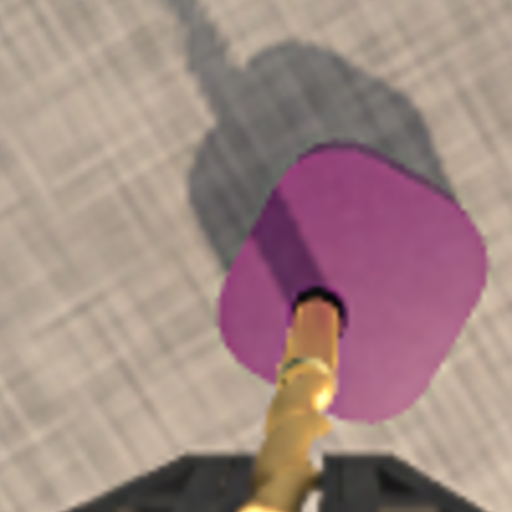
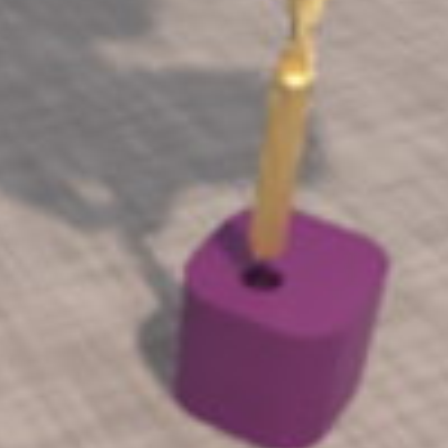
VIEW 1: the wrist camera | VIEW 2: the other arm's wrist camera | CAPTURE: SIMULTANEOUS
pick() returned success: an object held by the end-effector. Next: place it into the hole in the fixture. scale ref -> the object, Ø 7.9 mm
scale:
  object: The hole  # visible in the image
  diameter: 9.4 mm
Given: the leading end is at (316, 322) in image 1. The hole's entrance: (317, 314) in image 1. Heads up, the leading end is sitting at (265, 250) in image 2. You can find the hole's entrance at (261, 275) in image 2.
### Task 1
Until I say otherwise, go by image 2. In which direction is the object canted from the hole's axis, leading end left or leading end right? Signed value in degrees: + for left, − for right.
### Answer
0

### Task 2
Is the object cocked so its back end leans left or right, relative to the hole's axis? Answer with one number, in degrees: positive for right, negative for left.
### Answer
0

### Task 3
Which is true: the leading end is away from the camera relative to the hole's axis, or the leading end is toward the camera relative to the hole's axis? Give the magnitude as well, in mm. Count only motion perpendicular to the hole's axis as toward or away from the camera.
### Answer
0.0 mm
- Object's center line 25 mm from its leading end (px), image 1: (310, 355)
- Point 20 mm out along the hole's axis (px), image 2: (273, 202)
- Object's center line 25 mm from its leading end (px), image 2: (280, 153)
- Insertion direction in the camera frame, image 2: [0.00, 0.73, 0.68]
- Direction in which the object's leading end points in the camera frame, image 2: [0.00, 0.73, 0.68]
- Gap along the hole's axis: 7.1 mm
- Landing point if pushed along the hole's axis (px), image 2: (261, 275)
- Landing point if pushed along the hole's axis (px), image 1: (317, 314)
